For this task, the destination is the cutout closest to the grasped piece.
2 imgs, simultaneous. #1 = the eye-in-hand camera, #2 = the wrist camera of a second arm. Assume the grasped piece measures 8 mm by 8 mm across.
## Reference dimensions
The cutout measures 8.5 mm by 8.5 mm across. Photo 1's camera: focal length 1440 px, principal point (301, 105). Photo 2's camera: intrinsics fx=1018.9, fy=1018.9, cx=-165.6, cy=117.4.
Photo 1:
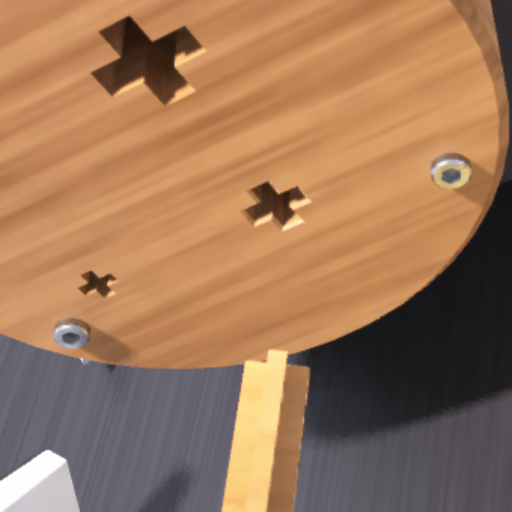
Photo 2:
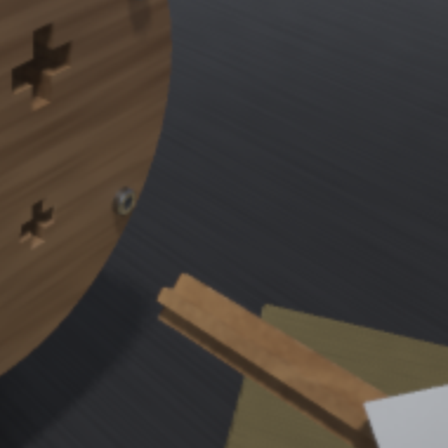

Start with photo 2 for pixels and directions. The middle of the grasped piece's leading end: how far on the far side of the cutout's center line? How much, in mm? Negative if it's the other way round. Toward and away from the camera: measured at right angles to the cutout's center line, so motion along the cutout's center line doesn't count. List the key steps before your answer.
Photo 2: tip at (172, 295), cutout at (38, 223)
Photo 1: tip at (277, 366), cutout at (275, 206)
Let g be the gap along the axis, d the offset away from photo 2's camera, and s the offset downward in photo 2
s ≈ 0.6 mm
In photo 2 it looks 23.3 mm out along the axis: 0.85 g + 0.53 d = 23.3
In photo 1 it looks 0.4 mm across the axis (right is positive): 0.99 d - 0.16 s = 0.4
Solving: g = 27.1 mm, d = 0.5 mm
=> 0.5

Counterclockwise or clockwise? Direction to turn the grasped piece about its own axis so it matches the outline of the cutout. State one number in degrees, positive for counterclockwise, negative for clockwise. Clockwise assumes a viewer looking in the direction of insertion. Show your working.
Across its tip, its midline runs from (162, 315) to (182, 275)
Matched to the cutout, that would run from (170, 313) to (173, 277)
So it's rolled about 33° clockwise
=> 33

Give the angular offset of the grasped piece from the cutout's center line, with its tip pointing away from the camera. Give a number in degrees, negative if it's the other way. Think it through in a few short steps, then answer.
If it were straight, the grasped piece would be seen about 66° from end-on
It's seen about 60° from end-on
Its tail end leans 66 - 60 = 6° closer to the camera, so its tip points farther from the camera
=> 6
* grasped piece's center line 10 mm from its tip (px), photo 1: (268, 436)
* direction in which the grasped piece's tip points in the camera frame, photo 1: [0.10, -0.70, 0.70]
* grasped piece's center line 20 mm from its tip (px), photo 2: (282, 365)
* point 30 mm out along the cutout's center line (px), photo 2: (188, 299)
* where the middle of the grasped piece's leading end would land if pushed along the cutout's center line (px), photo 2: (38, 227)
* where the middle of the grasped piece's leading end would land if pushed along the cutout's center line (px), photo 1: (278, 209)

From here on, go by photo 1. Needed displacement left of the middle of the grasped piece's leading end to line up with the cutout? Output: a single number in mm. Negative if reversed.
0.4
